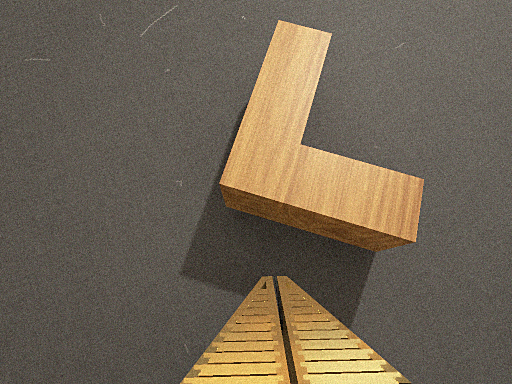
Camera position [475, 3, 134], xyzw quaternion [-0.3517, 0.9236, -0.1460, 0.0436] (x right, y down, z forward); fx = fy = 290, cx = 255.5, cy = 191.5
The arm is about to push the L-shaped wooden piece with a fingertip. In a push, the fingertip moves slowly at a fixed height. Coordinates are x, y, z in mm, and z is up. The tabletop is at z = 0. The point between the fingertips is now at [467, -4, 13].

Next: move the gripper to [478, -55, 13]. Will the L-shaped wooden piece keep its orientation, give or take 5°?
No.

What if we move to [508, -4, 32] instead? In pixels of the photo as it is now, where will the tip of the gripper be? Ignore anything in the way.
[193, 205]

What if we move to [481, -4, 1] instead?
[249, 262]

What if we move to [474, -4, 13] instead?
[261, 271]

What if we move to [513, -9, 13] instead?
[201, 200]
